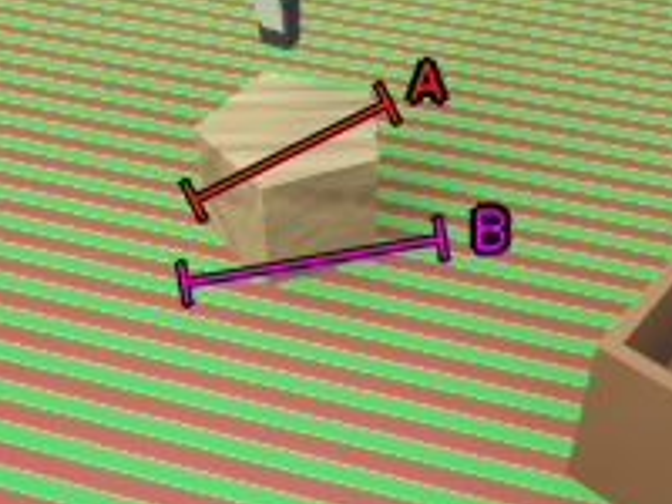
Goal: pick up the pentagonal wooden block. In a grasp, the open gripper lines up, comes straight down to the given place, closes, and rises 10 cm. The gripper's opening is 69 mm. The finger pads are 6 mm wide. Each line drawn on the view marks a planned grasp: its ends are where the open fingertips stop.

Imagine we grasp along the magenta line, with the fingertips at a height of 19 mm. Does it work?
No
